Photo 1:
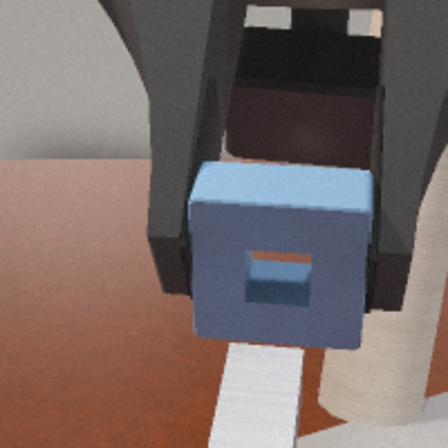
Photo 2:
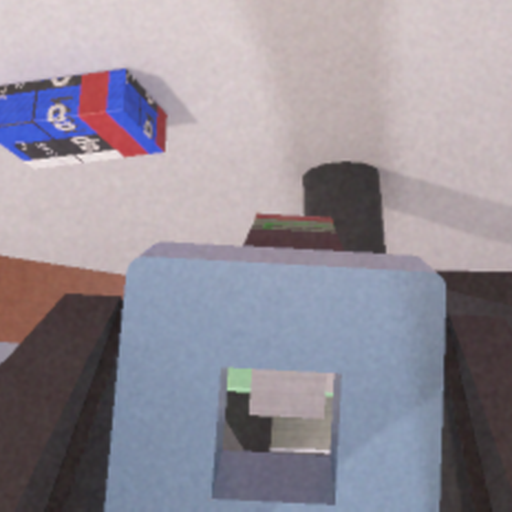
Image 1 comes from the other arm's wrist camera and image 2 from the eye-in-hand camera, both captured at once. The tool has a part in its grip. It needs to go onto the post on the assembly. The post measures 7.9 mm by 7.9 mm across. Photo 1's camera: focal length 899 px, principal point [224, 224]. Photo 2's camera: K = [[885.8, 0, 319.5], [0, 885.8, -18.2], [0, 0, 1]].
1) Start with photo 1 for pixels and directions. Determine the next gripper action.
Move the part 4.1 mm closer to the camera. Then push it straight on.
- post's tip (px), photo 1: [266, 373]
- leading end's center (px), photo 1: [277, 279]
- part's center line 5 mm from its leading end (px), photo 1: [281, 256]
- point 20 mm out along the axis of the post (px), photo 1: [283, 263]
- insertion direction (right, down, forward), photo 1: [-0.15, 0.56, -0.82]
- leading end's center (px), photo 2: [279, 395]
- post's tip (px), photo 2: [288, 376]
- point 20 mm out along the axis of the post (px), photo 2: [287, 441]
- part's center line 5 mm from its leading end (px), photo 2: [278, 414]
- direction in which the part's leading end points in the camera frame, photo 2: [-0.03, 0.17, 0.98]
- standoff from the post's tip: 22.0 mm
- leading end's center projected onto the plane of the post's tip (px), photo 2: [283, 335]
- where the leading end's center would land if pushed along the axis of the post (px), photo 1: [258, 399]
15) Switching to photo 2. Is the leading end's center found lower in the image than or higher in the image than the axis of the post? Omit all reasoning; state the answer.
higher
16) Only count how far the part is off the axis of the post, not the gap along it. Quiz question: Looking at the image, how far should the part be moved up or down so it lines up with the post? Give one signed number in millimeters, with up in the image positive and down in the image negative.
-4.1 mm
